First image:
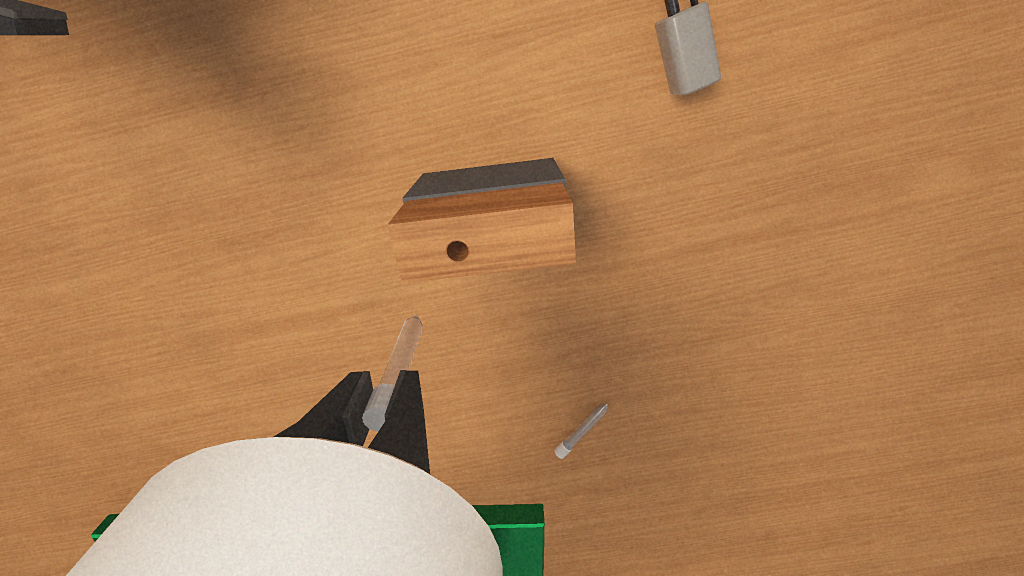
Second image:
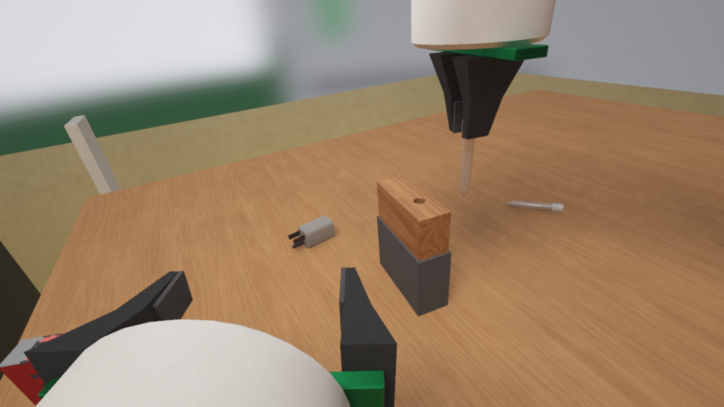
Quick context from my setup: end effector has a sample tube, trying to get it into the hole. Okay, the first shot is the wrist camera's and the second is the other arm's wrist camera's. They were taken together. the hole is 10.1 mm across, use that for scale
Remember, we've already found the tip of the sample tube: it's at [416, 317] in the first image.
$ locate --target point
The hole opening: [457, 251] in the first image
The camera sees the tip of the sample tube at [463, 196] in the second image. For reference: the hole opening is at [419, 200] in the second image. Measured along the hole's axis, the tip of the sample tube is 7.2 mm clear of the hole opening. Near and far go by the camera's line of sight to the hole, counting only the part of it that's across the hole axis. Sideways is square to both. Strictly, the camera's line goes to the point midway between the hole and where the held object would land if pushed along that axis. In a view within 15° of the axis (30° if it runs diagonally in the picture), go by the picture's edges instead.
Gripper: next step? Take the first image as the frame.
Shift the sample tube 0.9 cm right and 3.5 cm to the near side. Then slide it straight in.
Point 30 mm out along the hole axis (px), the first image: [449, 279]
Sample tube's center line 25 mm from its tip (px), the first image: [405, 347]
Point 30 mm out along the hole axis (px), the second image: [419, 168]
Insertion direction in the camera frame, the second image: [0.08, 0.87, 0.49]
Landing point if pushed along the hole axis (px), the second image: [463, 204]
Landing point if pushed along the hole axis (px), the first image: [419, 310]
